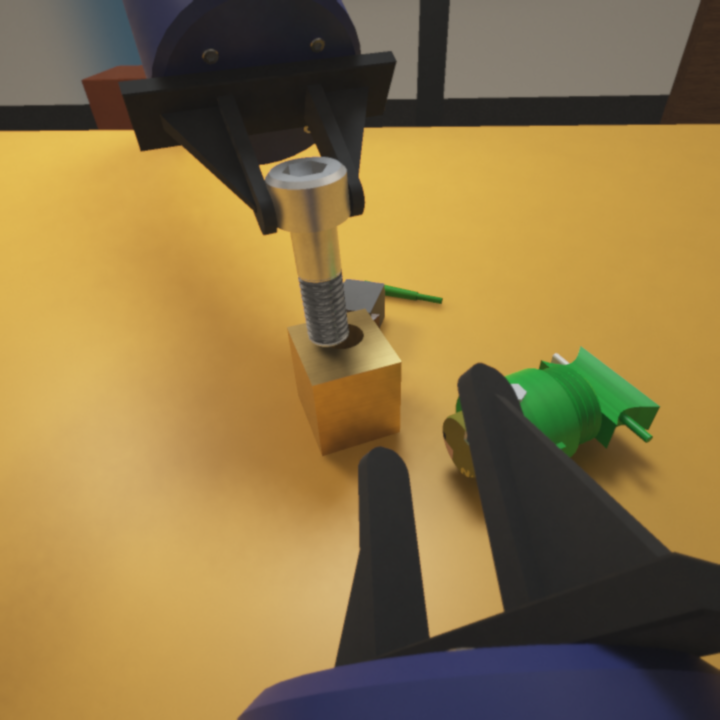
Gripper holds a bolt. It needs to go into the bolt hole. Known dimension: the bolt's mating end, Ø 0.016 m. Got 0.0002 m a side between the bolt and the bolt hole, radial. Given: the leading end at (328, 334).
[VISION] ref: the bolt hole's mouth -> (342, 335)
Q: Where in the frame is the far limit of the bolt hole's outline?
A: (341, 323)

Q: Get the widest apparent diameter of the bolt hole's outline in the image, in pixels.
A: 42 px

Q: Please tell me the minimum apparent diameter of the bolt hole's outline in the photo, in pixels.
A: 25 px

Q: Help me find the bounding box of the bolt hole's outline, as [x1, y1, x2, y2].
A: [322, 323, 363, 349]

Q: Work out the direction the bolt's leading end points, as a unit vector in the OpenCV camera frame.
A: [0.07, 0.77, 0.64]

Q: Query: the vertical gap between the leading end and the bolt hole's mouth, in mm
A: 2.7 mm

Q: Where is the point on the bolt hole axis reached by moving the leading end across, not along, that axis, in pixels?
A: (342, 330)

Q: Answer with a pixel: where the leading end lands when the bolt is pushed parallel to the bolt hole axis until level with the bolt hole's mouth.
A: (329, 340)

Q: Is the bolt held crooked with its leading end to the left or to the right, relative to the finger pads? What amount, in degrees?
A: Right, 1.8°

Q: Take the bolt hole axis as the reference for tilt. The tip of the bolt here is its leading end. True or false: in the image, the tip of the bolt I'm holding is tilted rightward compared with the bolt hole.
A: True

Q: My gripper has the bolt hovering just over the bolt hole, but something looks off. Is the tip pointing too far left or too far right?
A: Too far right.

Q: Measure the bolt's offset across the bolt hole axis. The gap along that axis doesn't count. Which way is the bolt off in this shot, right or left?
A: It's off to the left.

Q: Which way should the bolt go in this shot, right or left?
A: It should go right.

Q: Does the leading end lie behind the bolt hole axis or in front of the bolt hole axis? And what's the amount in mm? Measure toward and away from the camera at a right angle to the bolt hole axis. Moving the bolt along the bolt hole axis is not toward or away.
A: In front, 2.1 mm
